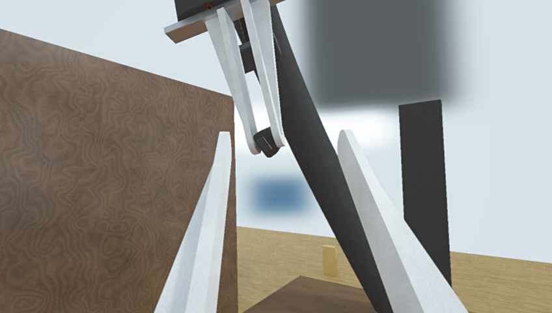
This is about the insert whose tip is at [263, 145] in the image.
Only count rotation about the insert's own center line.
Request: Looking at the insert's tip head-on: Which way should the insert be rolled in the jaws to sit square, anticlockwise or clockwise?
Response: Clockwise
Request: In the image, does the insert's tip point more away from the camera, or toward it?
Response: Toward
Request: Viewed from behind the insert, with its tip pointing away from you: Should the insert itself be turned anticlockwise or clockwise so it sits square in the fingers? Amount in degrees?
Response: Anticlockwise, 20°
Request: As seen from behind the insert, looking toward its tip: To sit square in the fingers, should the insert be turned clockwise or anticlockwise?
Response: Anticlockwise
